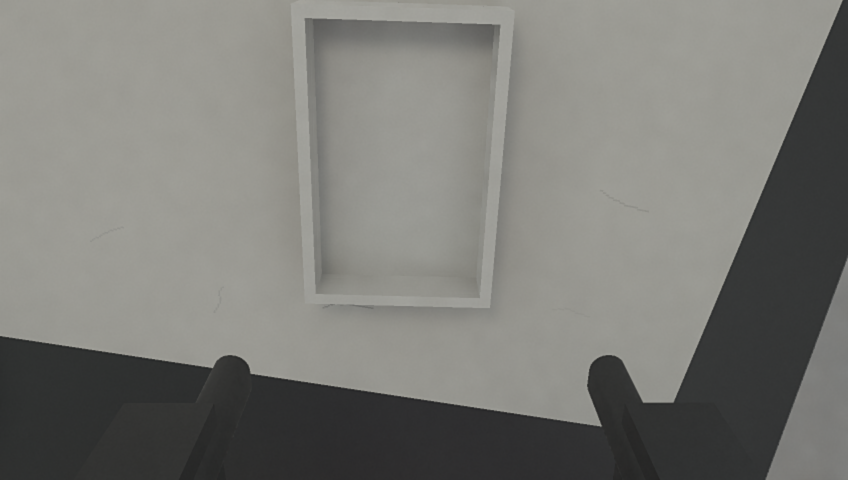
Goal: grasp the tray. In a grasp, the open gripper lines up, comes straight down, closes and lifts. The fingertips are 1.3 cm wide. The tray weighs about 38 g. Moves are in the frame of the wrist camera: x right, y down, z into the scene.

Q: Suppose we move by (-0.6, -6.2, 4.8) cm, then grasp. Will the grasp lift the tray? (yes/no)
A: no

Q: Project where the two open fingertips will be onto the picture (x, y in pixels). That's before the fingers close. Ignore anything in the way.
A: (271, 152) and (530, 153)

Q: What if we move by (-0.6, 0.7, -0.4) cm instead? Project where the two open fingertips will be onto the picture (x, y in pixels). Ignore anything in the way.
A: (222, 404) and (565, 404)

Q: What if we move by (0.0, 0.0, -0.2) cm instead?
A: (250, 374) and (588, 374)

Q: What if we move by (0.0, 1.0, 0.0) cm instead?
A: (252, 411) and (586, 411)
